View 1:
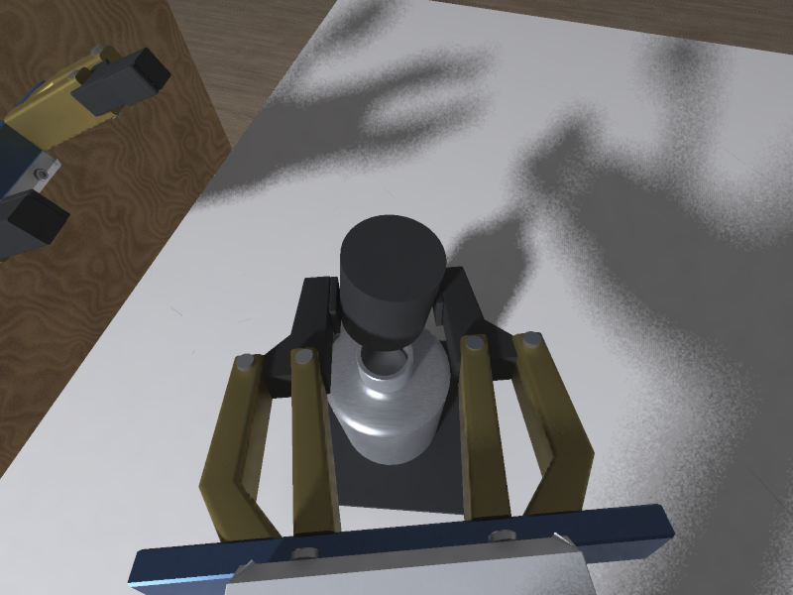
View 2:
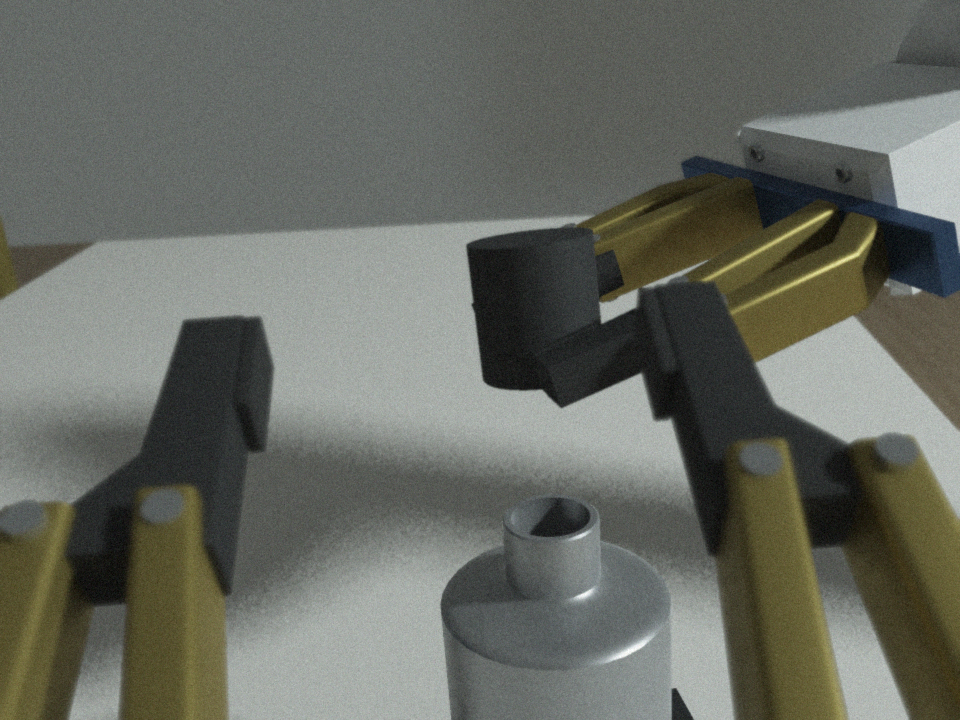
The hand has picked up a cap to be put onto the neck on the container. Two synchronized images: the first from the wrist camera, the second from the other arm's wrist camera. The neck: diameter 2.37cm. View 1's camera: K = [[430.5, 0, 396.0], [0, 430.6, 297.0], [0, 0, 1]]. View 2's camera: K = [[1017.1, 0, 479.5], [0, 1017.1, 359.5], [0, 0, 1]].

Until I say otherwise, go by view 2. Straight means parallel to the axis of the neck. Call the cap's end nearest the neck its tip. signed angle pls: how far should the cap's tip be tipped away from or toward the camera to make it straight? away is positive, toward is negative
+6.6°
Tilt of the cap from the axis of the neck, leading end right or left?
Right
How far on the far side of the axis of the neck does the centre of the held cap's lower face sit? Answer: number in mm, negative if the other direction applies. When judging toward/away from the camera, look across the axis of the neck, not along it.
1.3
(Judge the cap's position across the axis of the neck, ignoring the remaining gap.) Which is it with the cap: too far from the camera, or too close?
Too far from the camera, 1.3 mm.
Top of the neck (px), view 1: (384, 352)
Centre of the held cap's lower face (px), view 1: (383, 312)
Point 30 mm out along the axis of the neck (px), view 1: (381, 320)
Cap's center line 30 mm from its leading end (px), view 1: (393, 259)
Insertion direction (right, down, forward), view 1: [0.02, 0.49, 0.87]
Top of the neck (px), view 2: (550, 516)
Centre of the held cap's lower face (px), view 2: (544, 373)
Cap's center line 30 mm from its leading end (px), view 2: (530, 245)
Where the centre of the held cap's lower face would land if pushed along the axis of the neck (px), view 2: (550, 513)
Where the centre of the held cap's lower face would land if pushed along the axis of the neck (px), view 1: (387, 353)
